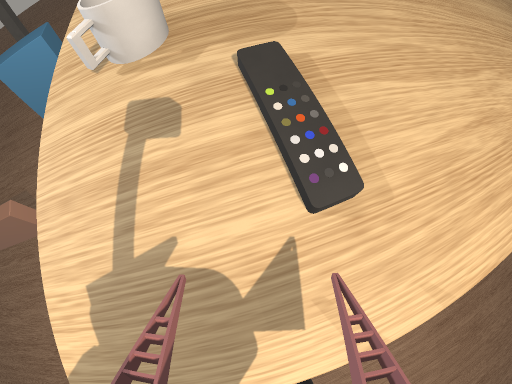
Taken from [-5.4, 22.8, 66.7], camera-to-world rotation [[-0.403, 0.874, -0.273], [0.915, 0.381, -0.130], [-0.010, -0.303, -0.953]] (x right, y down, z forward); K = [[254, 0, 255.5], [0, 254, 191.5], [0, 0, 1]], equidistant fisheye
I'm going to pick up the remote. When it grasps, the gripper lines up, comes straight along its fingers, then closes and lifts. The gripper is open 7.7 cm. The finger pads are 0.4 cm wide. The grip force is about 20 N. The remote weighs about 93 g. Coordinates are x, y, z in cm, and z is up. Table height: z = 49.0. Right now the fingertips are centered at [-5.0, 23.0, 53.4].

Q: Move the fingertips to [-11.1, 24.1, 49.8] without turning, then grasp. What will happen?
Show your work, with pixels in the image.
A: Open fingertips: [252, 201] and [358, 199]
Their height above the table: 0.8 cm
Way in: clear.
The fingers overlap it by 1.1 cm from their tips.
They meet a corner or a slope.
That's too steep for friction to hold.
Answer: It slips out as the fingers close.

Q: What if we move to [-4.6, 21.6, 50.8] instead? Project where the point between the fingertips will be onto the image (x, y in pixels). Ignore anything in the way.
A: [235, 273]

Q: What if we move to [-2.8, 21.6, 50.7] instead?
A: [223, 299]

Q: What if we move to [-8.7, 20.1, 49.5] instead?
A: [241, 210]

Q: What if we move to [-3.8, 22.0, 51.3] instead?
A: [234, 288]
